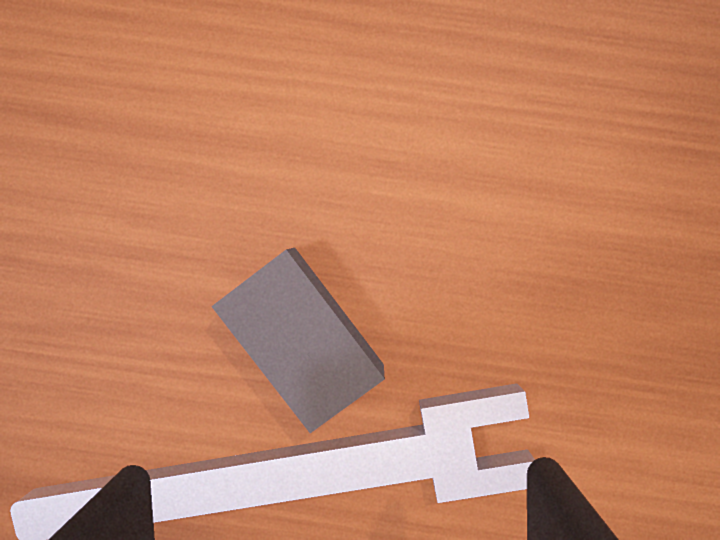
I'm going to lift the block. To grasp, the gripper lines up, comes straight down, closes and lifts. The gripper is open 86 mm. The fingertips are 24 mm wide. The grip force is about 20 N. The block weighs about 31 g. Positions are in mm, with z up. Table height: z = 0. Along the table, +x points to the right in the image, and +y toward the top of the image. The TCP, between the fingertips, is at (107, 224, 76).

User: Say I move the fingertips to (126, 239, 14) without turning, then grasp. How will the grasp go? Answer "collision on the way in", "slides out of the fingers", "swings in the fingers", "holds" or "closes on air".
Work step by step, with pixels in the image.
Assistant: Open fingertips: (284, 372) and (528, 366)
Their height above the table: 14 mm
Way in: a finger hits the block at (272, 345).
Answer: collision on the way in
